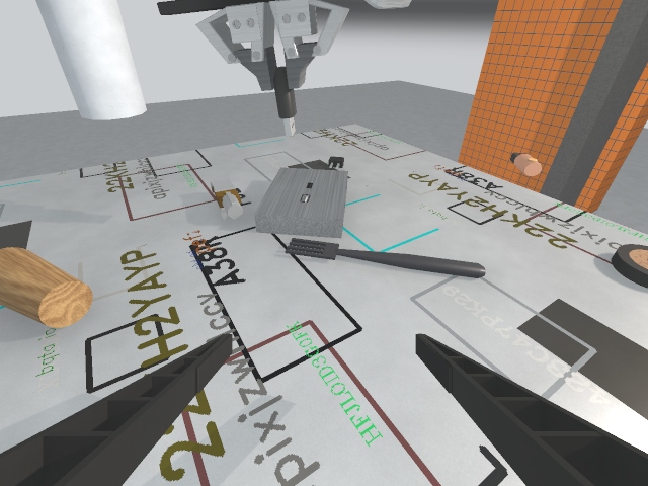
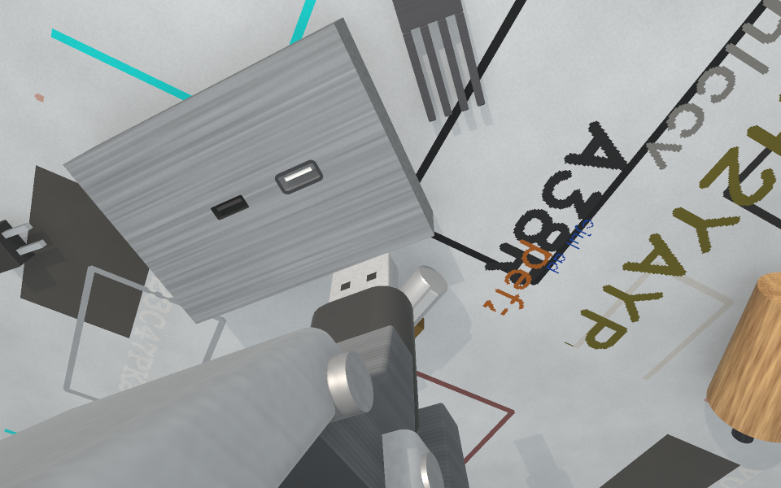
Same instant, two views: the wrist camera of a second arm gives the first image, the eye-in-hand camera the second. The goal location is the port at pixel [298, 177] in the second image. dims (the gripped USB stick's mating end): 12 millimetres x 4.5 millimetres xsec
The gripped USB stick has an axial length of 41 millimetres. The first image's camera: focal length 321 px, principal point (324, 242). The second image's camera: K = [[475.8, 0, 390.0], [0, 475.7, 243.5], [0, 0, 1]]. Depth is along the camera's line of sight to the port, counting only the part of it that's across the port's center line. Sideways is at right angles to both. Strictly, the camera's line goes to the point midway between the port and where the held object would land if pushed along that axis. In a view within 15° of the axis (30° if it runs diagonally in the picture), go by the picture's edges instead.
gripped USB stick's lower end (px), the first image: (290, 133)
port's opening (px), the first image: (305, 198)
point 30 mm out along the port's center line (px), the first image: (304, 165)
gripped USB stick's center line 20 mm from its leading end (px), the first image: (286, 102)
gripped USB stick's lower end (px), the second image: (365, 270)
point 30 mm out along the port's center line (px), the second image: (274, 221)
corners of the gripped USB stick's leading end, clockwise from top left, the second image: (332, 272), (388, 251), (398, 268), (343, 288)
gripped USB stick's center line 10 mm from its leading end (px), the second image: (362, 306)
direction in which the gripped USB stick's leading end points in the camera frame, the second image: [0.00, -0.58, 0.81]
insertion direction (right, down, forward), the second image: [0.05, -0.51, 0.86]
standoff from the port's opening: 63.3 mm
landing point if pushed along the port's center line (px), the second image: (384, 156)
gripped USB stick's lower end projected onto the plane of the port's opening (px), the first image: (294, 213)
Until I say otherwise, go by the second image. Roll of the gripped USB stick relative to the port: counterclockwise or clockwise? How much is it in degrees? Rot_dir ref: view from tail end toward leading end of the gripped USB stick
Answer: 0°
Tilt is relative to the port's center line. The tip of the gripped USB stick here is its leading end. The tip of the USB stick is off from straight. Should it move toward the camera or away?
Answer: away
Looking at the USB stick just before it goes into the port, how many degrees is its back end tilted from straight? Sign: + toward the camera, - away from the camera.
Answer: -4°
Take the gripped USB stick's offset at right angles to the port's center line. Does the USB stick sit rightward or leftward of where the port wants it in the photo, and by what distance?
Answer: Rightward, 22.5 mm
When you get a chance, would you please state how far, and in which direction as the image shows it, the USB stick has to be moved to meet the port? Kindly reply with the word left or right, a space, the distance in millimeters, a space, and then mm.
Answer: left 22.5 mm
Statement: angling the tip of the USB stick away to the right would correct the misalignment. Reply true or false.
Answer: true
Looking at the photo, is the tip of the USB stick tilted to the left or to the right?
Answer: To the left.
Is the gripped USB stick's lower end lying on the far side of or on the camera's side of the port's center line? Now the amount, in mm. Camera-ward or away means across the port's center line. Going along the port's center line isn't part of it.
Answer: 17.1 mm to the camera's side
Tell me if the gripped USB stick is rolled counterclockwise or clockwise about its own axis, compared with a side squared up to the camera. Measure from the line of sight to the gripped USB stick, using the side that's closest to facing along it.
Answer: counterclockwise
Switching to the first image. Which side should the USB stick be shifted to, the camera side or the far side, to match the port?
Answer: The far side, 26.6 mm.
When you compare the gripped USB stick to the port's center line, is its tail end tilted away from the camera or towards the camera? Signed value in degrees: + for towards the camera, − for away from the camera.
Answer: -1
